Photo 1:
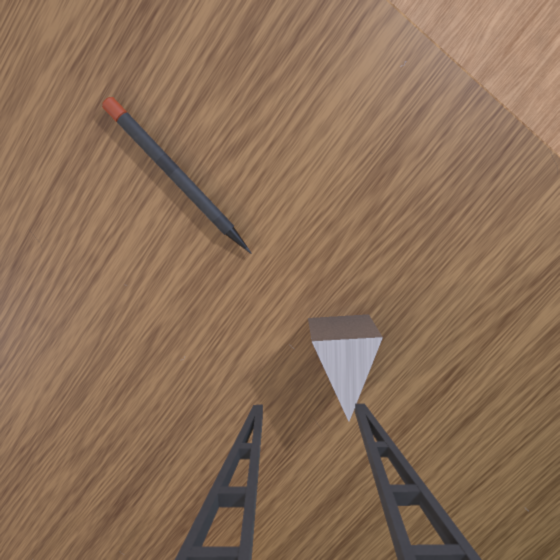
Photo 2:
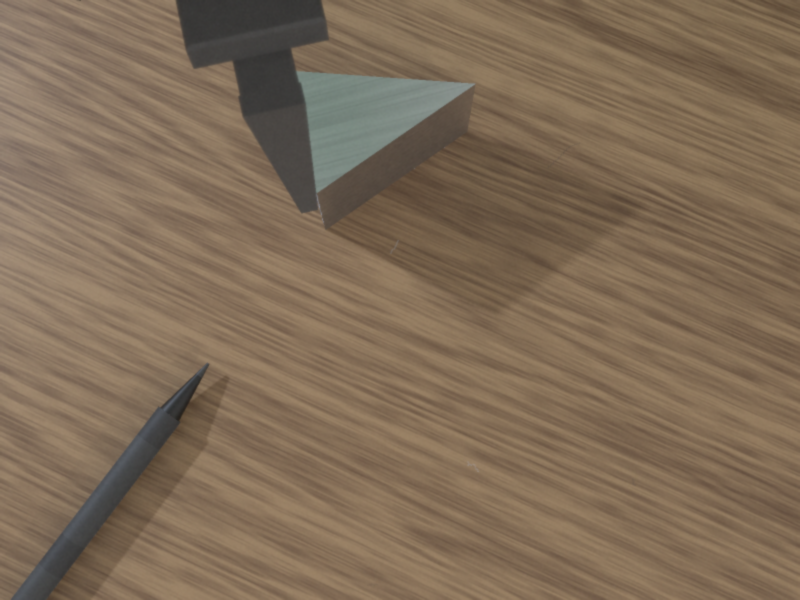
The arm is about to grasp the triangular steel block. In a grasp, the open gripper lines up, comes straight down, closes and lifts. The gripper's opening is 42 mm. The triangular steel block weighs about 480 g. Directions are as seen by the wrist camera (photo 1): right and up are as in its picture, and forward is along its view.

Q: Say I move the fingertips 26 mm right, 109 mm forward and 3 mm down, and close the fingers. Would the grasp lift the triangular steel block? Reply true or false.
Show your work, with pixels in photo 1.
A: Open fingertips: [304, 363] and [361, 362]
Their height above the table: 17 mm
Way in: clear.
The fingers overlap it by 26 mm from their tips.
Width at the pads: 24 mm
Once gripped, the pads press on it about 20° from head-on.
Weight: about 480 g
Center of mass: [343, 353], 10 mm horizontally from the middle of where it's gripped
The pads can hold that.
Answer: true
